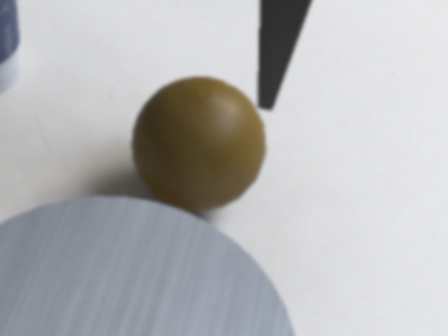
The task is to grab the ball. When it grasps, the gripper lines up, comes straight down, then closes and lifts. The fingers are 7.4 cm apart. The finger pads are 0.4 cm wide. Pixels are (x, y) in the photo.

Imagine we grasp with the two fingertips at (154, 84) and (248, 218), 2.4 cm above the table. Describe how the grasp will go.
It's held firmly, and lifts cleanly.
